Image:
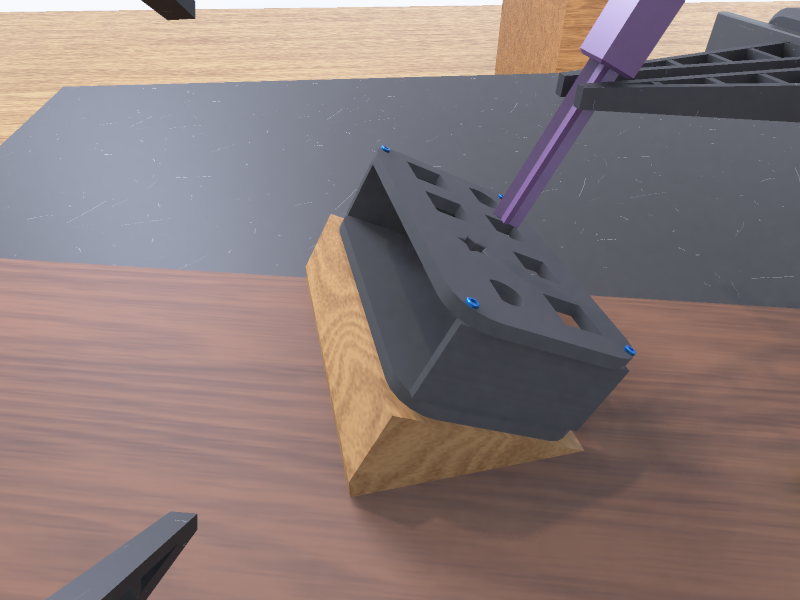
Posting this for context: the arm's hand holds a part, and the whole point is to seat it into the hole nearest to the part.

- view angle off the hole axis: 72°
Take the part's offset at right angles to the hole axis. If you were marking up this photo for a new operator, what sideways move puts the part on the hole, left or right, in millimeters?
Left, 4.6 mm
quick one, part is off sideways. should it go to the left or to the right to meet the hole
to the left
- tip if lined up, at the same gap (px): [492, 215]
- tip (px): [505, 220]
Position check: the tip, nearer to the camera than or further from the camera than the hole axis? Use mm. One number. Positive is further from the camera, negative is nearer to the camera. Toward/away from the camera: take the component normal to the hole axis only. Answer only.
+3.2
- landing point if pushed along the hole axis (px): [486, 249]
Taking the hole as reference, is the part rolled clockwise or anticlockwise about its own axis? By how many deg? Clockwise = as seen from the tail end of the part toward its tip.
0°
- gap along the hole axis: 12.4 mm
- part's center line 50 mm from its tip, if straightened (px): [593, 82]
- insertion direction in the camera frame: [-0.45, 0.77, 0.45]
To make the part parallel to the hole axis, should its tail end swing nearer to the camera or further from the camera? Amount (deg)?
0°
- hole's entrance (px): [474, 245]
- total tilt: 0°
